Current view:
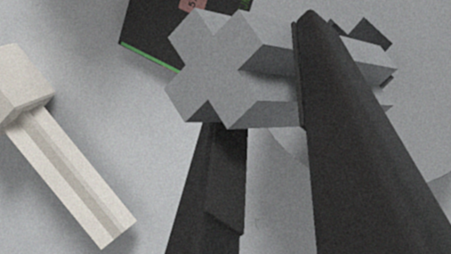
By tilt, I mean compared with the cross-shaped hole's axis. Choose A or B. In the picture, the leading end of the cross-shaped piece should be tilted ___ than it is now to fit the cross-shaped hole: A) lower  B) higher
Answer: B
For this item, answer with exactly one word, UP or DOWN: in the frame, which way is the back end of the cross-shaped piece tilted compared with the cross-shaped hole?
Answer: UP
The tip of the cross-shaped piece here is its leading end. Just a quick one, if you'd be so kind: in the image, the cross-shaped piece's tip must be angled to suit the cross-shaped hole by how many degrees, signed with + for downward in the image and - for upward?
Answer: -15°
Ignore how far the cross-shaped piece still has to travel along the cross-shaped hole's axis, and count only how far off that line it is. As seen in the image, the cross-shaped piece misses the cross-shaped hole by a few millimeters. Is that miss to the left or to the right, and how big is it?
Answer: To the right, 5.4 mm
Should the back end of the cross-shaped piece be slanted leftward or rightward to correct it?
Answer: It should be slanted rightward.
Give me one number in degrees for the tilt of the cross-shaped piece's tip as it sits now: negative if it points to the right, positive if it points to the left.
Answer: -12°
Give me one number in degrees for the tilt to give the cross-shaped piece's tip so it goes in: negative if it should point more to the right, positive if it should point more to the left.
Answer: +12°
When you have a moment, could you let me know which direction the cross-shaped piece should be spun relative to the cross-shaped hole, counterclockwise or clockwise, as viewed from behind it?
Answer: Counterclockwise
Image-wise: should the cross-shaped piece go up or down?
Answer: Up
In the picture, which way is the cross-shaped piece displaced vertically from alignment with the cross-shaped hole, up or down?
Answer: Down
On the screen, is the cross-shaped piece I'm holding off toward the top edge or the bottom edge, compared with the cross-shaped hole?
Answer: bottom
